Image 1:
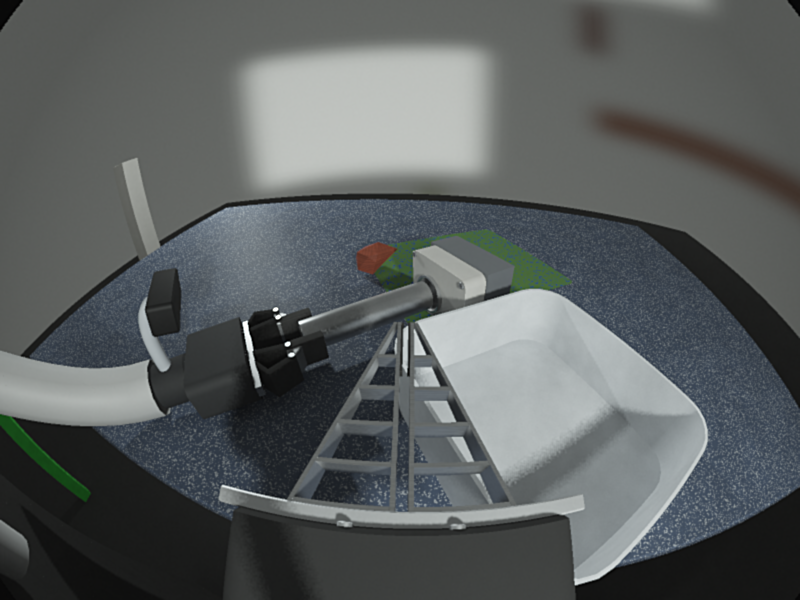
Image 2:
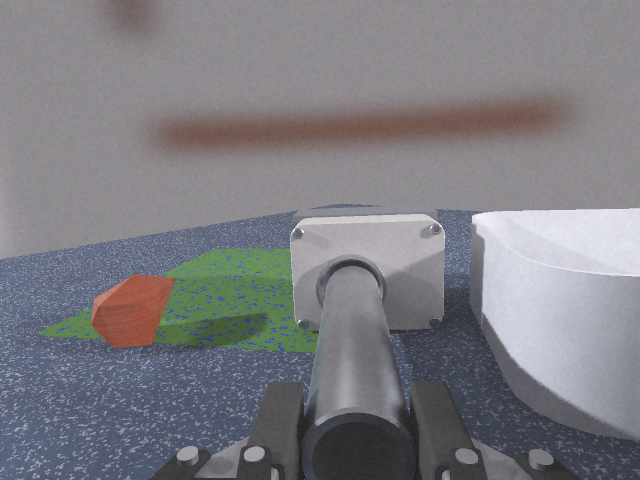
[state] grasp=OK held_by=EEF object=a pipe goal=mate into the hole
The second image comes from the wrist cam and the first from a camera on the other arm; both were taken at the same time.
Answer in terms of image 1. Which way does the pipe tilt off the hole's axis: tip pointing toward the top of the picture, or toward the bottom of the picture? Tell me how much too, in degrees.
0 degrees
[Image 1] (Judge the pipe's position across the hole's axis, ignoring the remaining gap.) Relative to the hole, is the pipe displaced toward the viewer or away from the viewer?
Toward the viewer
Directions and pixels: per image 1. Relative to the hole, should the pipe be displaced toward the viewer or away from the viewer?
Away from the viewer
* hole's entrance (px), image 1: [427, 294]
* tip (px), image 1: [424, 295]
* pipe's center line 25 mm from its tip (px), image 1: [405, 301]
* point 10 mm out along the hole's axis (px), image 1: [419, 296]
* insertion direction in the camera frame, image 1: [0.86, -0.30, 0.41]
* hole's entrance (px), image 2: [350, 290]
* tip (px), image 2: [352, 291]
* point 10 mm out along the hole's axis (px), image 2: [351, 295]
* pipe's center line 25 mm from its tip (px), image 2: [352, 306]
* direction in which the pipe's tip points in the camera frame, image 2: [0.07, -0.20, 0.98]
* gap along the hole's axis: 3.6 mm
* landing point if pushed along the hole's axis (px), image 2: [352, 289]
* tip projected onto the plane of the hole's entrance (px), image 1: [427, 294]
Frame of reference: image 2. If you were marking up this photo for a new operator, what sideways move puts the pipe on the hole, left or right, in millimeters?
Left, 0.9 mm
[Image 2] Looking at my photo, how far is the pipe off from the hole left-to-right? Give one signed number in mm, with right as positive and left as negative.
+0.9 mm
